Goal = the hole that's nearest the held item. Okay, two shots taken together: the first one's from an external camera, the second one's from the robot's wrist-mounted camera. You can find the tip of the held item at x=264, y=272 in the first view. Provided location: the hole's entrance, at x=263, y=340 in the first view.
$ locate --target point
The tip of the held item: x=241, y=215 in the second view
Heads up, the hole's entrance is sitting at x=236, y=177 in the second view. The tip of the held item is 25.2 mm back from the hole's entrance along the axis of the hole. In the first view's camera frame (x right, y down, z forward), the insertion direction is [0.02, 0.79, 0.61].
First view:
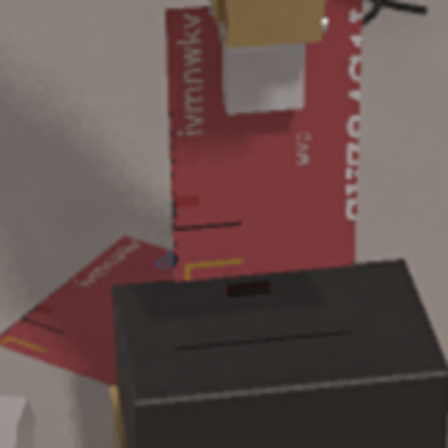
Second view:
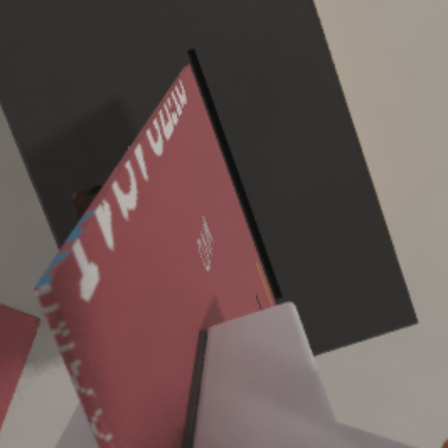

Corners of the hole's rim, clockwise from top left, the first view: x=176, y=347, x=349, y=330, x=350, y=333, x=177, y=350
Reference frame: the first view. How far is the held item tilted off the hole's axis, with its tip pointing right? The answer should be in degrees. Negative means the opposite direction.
0
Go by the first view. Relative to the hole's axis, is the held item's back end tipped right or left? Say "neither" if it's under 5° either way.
neither
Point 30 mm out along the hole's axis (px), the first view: x=263, y=255
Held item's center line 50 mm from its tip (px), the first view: x=264, y=121
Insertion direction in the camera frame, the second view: [0.00, -0.16, 0.99]
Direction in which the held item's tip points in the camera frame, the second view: [0.00, -0.16, 0.99]
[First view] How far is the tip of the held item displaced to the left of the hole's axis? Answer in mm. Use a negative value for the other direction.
-0.4
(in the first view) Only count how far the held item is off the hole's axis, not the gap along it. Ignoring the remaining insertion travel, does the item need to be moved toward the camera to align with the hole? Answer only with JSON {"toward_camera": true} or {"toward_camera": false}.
{"toward_camera": false}
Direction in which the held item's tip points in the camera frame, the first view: [0.02, 0.79, 0.61]
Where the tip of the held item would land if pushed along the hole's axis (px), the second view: x=243, y=174
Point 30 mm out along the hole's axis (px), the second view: x=230, y=229
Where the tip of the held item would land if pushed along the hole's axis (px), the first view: x=265, y=343
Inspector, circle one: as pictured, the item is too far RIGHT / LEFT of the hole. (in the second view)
Right
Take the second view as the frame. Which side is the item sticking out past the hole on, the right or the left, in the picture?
right
